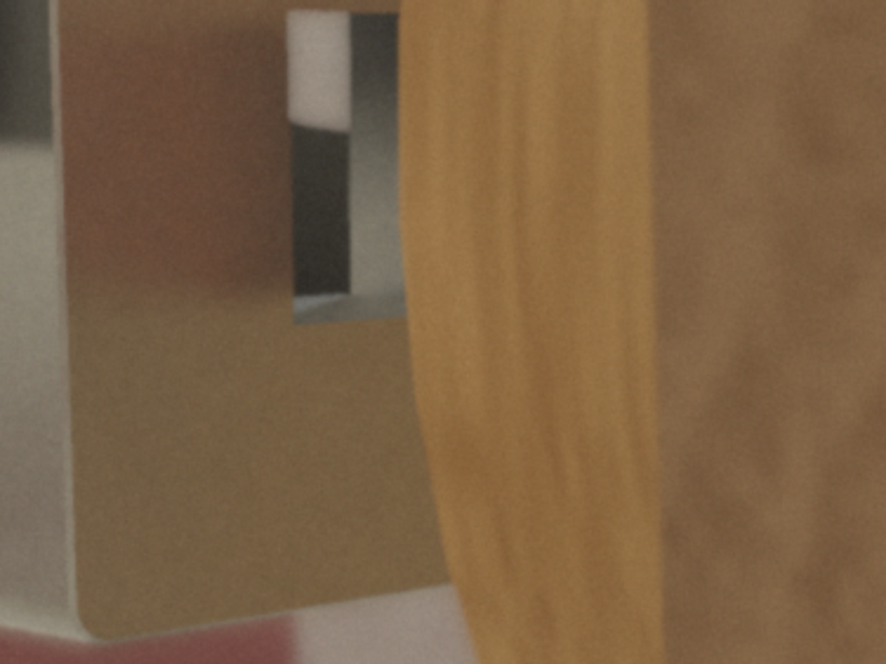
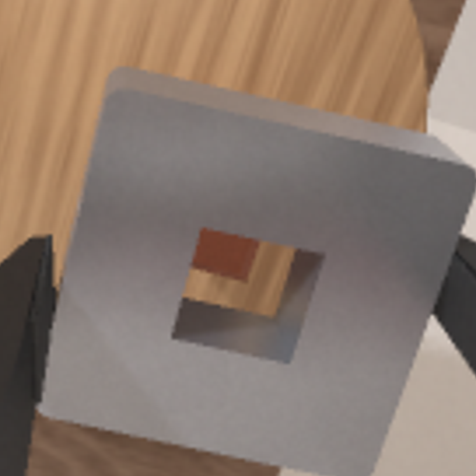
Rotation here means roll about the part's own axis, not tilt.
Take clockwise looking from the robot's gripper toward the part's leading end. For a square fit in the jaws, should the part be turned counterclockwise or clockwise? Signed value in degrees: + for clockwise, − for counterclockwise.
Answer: -15

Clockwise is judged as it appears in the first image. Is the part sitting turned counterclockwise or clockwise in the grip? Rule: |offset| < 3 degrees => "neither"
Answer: Counterclockwise

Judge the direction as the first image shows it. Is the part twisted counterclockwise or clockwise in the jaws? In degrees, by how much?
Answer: Counterclockwise, 15 degrees

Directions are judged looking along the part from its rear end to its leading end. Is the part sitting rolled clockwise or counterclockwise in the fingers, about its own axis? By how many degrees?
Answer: Clockwise, 15 degrees
